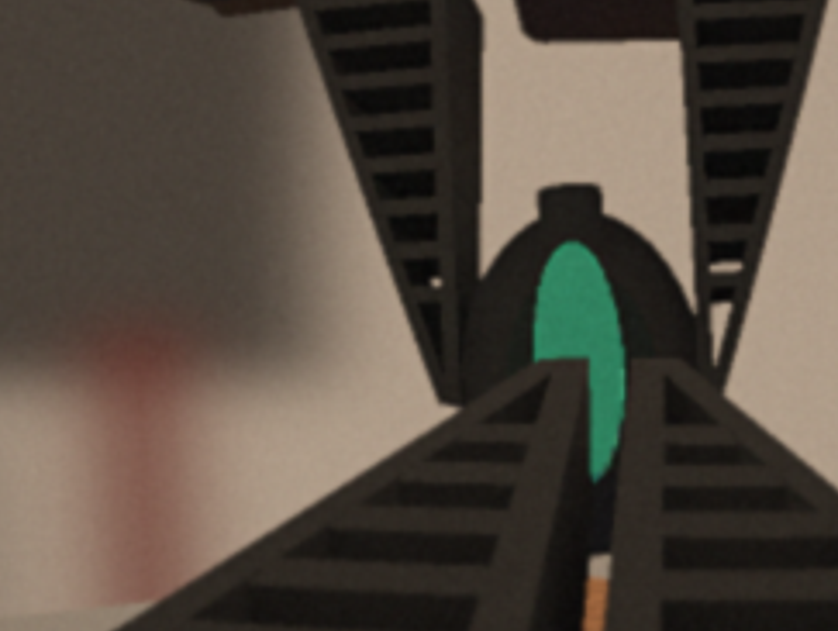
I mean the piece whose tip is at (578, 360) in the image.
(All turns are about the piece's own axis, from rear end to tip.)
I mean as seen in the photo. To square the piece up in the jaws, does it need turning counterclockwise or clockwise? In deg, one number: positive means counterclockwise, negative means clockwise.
-2

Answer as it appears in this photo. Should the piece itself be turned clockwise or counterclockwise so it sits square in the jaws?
Clockwise

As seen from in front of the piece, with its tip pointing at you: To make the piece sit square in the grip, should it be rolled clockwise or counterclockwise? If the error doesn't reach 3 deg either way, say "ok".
ok
